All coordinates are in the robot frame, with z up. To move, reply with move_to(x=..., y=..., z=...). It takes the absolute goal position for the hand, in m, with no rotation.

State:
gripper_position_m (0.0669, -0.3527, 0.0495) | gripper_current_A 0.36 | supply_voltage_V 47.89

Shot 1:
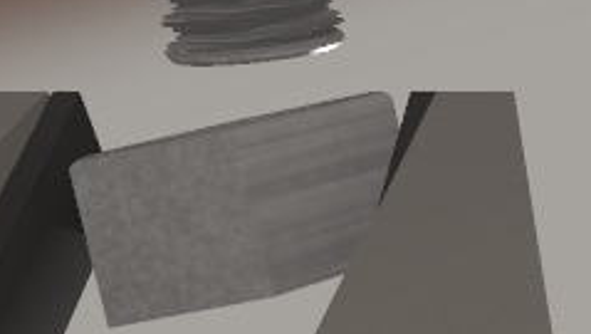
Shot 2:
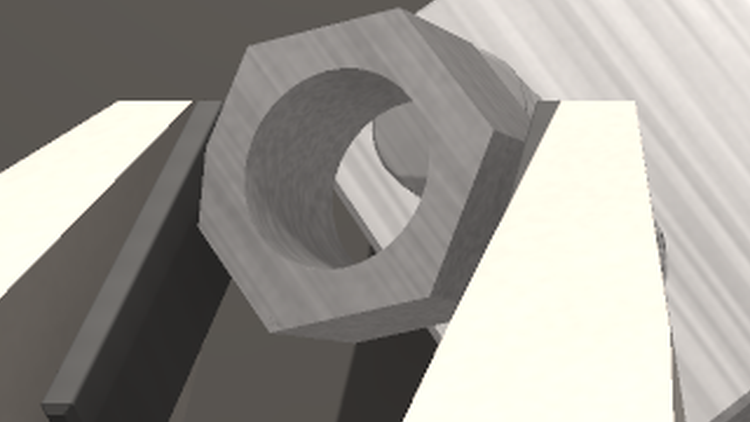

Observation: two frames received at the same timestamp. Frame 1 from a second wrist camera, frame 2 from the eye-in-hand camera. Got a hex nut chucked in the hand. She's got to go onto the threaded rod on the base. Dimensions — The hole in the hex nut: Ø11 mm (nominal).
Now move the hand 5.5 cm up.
move_to(x=0.0669, y=-0.3527, z=0.1045)
